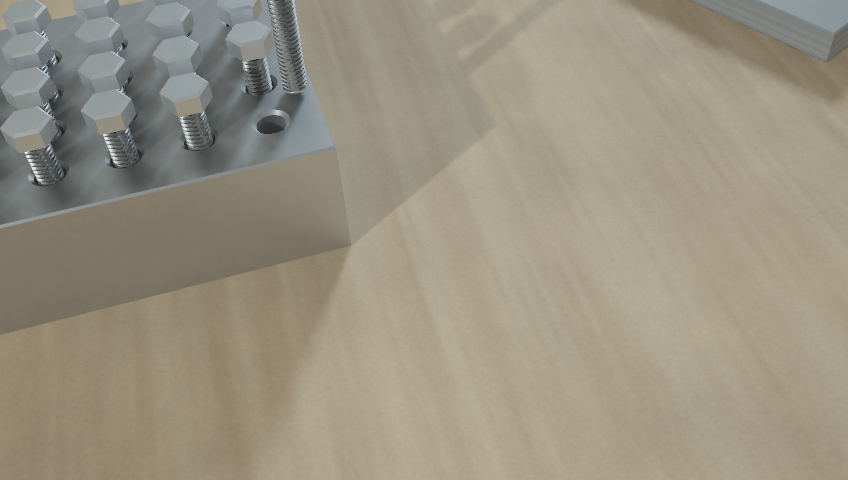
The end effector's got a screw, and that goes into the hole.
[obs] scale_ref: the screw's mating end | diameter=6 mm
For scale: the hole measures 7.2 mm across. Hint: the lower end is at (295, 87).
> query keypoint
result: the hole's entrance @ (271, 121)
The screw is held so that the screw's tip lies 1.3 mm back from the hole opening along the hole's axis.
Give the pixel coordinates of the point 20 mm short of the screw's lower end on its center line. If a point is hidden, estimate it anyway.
(282, 12)

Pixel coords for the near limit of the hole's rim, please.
(272, 131)

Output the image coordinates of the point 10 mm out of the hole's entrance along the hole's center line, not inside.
(263, 86)

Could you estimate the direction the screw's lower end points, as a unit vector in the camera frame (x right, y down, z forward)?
[0.05, 0.71, 0.70]

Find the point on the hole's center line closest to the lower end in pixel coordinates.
(270, 117)

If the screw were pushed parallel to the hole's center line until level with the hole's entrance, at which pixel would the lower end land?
(296, 91)

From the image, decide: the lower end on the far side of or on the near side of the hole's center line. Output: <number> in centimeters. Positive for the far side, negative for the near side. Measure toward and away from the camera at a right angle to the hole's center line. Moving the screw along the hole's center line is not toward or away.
0.98

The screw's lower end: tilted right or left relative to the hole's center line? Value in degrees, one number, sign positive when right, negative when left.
-1

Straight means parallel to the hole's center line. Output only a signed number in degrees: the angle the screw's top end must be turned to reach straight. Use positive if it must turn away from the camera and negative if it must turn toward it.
-2

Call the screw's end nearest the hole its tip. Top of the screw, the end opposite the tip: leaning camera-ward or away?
Away
